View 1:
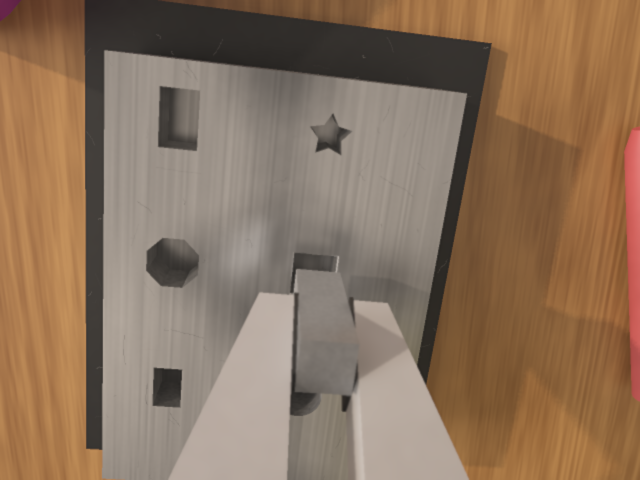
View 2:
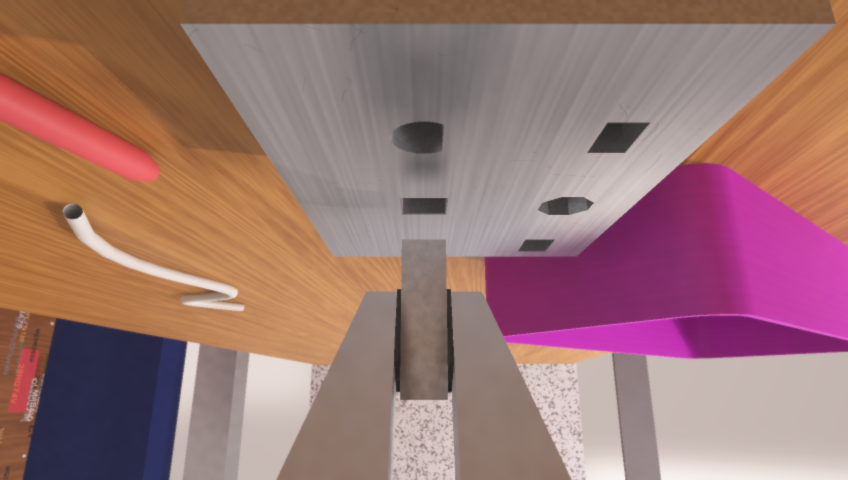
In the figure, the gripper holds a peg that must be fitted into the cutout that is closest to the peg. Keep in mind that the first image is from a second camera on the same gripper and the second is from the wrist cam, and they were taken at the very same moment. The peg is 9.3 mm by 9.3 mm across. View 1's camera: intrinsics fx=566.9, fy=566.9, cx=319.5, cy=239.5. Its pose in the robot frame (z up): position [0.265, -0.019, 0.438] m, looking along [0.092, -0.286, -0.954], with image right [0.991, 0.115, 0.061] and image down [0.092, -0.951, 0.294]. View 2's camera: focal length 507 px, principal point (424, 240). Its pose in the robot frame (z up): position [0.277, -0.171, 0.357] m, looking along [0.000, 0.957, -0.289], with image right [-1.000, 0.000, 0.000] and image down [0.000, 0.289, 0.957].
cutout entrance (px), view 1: (313, 275)
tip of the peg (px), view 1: (315, 291)
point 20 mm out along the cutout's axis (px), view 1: (318, 311)
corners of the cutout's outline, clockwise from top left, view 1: (294, 253), (337, 256), (332, 297), (289, 293)
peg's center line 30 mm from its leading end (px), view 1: (325, 361)
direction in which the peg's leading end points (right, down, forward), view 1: [-0.06, -0.29, 0.95]
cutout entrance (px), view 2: (423, 206)
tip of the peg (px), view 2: (423, 245)
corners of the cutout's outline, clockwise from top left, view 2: (401, 198), (446, 198), (445, 213), (402, 213)
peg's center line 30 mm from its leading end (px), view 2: (424, 388)
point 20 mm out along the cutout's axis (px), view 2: (423, 294)
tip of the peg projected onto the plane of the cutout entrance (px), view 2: (423, 206)
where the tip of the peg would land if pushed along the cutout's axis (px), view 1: (313, 275)

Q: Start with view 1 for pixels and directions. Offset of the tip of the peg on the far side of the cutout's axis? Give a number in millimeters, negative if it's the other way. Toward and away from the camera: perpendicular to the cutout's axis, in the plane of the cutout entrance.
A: 0.1

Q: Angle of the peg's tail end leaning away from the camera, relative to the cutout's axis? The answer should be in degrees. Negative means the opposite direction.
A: -0.1
